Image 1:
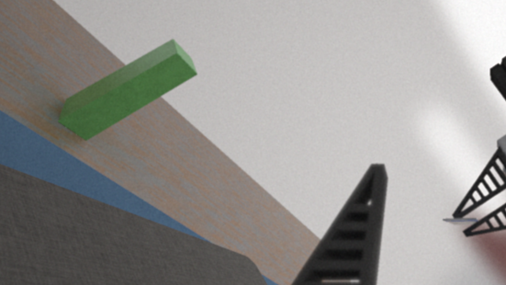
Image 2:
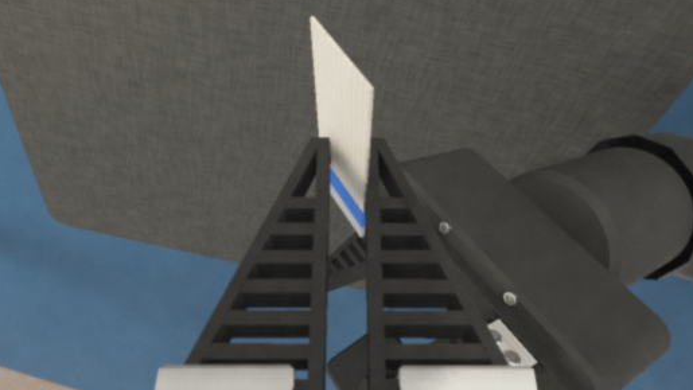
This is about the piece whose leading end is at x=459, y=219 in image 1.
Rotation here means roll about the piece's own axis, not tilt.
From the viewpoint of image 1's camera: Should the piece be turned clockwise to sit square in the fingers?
no
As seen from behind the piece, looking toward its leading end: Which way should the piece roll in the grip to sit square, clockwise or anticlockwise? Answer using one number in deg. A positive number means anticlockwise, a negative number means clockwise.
-32
